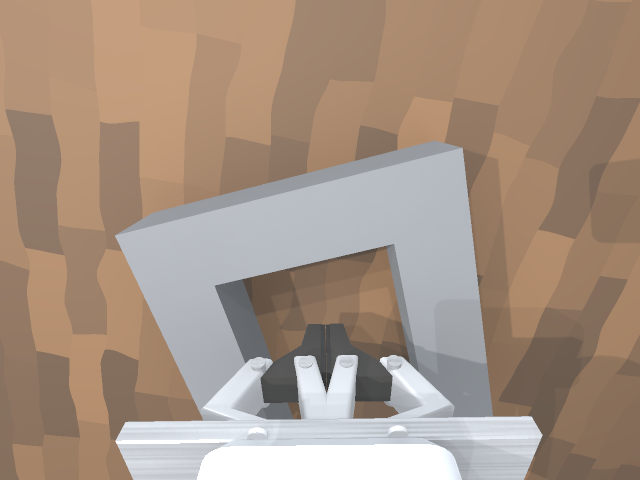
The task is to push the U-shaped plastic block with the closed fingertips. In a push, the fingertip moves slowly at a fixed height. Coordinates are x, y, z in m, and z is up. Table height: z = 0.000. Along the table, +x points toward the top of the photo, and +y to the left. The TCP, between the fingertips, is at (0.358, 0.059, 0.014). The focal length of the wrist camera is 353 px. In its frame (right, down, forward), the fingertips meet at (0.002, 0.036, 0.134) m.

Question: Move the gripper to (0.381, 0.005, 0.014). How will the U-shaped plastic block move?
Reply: It slides, and turns counterclockwise by about 10° (seen from above).

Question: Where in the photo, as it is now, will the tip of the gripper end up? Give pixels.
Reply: (478, 281)

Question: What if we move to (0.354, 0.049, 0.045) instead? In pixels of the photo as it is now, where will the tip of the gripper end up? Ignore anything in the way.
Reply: (358, 408)
